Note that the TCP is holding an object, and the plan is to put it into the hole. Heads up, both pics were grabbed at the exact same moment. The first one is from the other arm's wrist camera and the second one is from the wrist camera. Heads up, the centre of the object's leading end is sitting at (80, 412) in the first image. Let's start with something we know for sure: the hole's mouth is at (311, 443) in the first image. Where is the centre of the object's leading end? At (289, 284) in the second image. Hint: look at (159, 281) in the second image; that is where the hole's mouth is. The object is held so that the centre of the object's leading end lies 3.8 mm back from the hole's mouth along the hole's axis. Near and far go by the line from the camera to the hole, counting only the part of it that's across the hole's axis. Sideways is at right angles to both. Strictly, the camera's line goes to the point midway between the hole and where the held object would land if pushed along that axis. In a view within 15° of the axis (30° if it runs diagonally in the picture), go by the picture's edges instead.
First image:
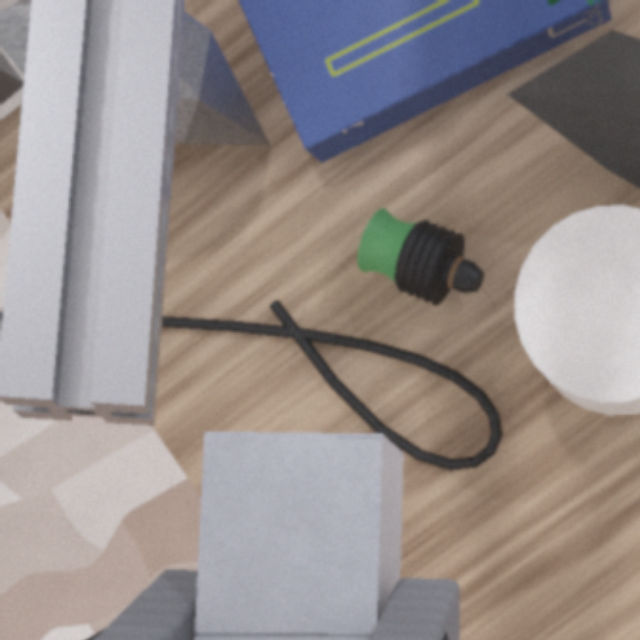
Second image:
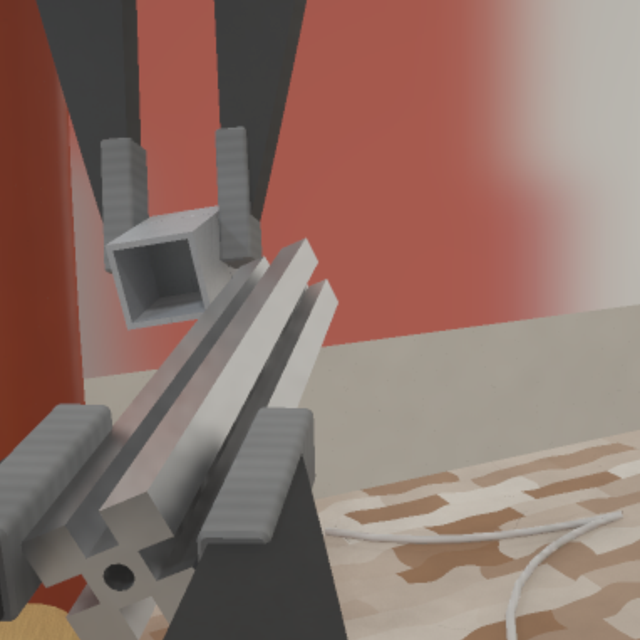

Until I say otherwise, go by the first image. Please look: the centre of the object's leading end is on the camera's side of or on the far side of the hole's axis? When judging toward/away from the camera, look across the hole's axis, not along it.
far side
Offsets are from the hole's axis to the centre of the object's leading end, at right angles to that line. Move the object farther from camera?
No
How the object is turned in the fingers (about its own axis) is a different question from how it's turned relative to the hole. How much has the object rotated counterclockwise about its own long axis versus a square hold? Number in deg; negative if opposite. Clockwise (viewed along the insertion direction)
25
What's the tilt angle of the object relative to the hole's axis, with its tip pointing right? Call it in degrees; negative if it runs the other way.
-1
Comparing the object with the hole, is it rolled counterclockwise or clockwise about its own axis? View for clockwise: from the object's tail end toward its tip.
counterclockwise
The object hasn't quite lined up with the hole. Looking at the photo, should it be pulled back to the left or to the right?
It should be pulled back to the right.
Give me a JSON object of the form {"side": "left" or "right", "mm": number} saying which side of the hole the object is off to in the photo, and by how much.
{"side": "left", "mm": 25}
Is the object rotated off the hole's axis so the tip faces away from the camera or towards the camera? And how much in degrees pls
towards, 1°
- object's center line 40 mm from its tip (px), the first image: (107, 88)
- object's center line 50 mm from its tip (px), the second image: (236, 375)
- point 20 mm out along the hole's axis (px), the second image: (128, 308)
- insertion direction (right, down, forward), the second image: [-0.01, -0.28, 0.96]
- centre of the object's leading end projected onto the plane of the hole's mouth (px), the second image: (292, 279)
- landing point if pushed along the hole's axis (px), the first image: (78, 444)
